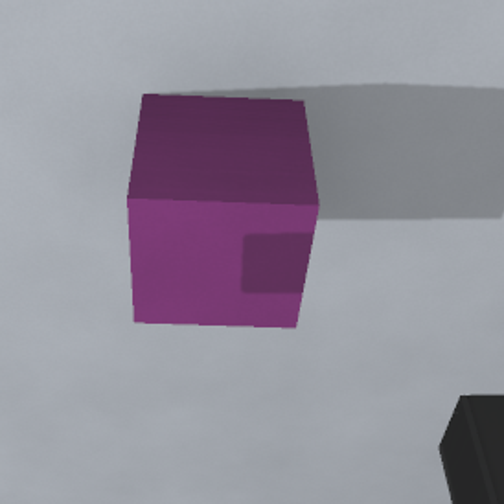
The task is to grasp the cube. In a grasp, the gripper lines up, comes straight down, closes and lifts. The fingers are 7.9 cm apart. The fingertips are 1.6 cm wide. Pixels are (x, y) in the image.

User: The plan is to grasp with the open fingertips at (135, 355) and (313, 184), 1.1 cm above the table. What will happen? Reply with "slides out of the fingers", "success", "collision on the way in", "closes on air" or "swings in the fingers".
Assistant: collision on the way in
